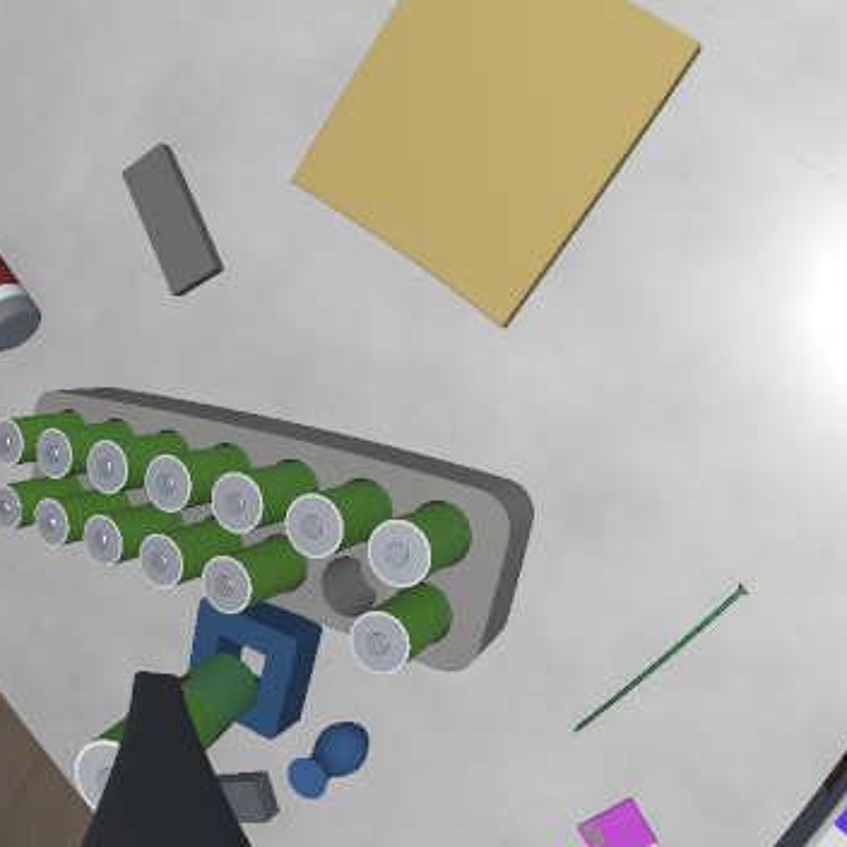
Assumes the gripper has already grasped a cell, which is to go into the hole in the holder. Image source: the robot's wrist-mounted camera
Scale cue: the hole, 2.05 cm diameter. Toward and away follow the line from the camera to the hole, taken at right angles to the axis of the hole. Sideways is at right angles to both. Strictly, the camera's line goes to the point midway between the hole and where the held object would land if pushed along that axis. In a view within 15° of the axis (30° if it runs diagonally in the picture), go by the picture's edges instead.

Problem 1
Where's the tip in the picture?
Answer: [225, 684]

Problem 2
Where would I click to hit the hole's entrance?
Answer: [348, 587]

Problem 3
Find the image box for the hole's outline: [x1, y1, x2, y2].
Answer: [321, 556, 377, 617]

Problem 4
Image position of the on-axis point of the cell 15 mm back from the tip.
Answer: [205, 702]

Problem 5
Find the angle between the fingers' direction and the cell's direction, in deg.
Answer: 28

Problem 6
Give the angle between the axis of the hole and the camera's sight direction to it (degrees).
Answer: 29

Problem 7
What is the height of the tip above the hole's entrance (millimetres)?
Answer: 57.6

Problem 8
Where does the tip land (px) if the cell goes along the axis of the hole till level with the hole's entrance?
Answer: [323, 629]

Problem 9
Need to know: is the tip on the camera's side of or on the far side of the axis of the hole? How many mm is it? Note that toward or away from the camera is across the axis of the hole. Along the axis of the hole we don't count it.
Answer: 16.5 mm to the far side

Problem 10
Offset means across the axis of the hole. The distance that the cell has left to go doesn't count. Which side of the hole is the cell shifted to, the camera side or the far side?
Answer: The far side, 16.5 mm.

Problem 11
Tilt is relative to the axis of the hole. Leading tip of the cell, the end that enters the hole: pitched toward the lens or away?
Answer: Away

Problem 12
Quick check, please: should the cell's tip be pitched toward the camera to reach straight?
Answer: Yes
